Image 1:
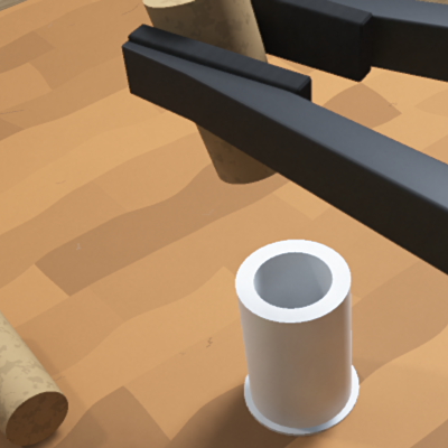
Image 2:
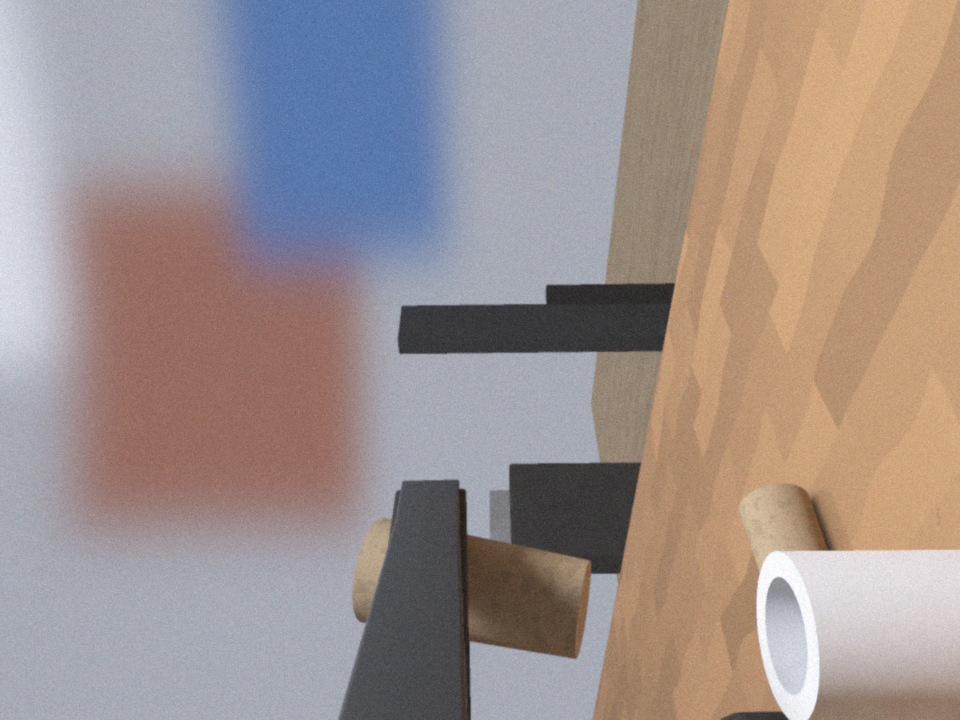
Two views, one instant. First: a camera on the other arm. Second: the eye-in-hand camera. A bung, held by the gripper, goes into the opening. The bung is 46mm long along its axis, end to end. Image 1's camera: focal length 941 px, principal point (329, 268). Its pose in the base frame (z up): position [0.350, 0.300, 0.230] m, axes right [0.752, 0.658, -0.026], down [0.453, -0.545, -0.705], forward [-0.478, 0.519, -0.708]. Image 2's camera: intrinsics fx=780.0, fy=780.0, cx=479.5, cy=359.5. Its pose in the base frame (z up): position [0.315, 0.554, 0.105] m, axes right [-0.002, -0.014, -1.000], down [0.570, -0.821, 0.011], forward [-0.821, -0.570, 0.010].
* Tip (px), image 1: (255, 162)
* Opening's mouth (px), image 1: (293, 279)
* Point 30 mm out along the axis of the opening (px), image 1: (286, 195)
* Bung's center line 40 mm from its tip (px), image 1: (200, 9)
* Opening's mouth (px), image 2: (784, 634)
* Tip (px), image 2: (583, 609)
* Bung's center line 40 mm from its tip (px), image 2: (398, 574)
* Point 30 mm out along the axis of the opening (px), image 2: (628, 635)
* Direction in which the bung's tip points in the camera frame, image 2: [0.96, 0.11, -0.26]
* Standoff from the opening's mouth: 37.7 mm
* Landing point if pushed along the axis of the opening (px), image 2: (770, 607)
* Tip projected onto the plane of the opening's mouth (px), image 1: (266, 270)
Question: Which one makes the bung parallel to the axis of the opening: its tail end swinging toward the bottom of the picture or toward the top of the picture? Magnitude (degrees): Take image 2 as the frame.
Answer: Down, 11 deg
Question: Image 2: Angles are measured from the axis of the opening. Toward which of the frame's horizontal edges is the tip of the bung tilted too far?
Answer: Toward the bottom edge
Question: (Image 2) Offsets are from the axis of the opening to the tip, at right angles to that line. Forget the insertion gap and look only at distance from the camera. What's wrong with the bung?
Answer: Too far from the camera.
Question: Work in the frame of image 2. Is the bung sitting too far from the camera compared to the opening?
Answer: Yes
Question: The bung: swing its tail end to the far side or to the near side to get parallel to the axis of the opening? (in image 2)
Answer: Near side
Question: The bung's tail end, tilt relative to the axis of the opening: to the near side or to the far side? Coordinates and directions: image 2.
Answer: Far side
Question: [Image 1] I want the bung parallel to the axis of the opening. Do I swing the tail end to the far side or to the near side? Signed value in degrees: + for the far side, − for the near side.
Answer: -10
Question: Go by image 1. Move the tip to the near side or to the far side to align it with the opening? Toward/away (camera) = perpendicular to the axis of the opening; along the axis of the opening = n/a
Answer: Near side
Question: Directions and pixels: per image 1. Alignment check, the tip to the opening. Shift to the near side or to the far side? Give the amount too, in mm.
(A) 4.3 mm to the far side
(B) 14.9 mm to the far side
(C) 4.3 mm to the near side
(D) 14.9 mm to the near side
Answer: C
